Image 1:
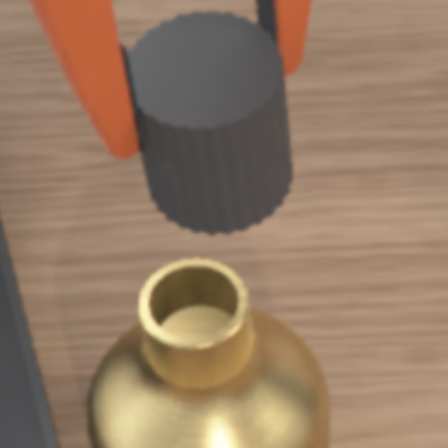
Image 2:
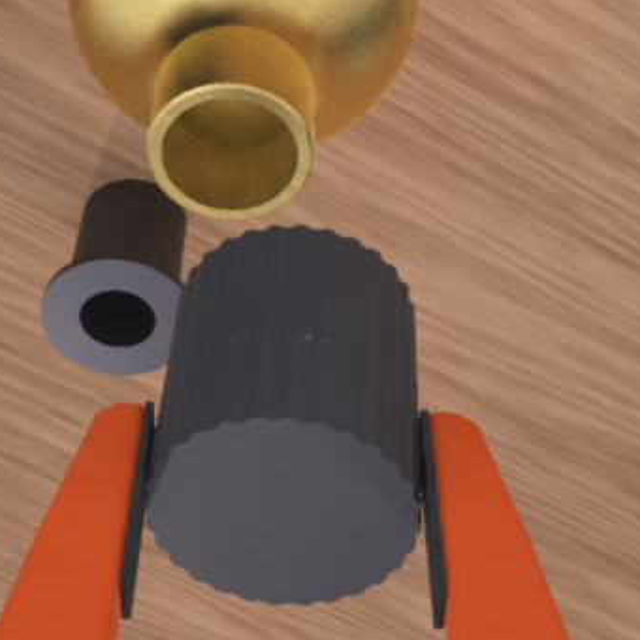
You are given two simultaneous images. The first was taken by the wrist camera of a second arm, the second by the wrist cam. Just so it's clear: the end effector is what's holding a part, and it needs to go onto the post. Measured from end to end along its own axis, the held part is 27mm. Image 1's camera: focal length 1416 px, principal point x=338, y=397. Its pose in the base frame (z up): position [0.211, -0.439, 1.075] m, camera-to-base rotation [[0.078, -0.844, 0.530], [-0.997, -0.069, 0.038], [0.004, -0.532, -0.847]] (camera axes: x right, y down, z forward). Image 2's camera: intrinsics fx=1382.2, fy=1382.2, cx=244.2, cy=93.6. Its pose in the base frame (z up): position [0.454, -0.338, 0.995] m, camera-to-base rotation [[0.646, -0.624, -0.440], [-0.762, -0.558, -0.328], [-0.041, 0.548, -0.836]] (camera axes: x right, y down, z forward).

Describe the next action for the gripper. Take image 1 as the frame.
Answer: Tilt the part's tail end 2.1° right, pivoting on its leading end. Move the part 8 mm left and 4 mm toward the camera. Then push it straight on.
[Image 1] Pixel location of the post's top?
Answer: x=193, y=301
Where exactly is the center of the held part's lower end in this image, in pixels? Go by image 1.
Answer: x=220, y=177
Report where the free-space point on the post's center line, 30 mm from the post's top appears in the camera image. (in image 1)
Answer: x=179, y=200
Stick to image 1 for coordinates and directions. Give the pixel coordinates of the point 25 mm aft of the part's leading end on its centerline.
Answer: x=204, y=77
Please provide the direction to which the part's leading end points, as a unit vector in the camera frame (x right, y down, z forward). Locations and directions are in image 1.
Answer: [0.03, 0.51, 0.86]
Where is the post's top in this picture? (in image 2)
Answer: x=229, y=155
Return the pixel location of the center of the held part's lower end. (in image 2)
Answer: x=296, y=317
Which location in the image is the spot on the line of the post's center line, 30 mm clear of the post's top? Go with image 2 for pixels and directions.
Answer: x=215, y=315
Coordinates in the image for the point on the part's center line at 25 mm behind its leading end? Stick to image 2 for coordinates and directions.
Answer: x=282, y=497
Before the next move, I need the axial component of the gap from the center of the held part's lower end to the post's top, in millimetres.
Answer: 30 mm
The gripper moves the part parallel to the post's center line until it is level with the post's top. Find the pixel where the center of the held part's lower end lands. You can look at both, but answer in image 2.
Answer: x=298, y=156
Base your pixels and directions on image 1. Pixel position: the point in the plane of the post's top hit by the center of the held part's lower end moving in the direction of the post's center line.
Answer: x=230, y=279
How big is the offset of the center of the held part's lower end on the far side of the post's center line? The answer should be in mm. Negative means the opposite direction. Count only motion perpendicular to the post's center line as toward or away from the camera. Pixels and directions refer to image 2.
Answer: -1
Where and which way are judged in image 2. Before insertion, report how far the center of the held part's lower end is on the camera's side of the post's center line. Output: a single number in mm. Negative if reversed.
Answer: +1
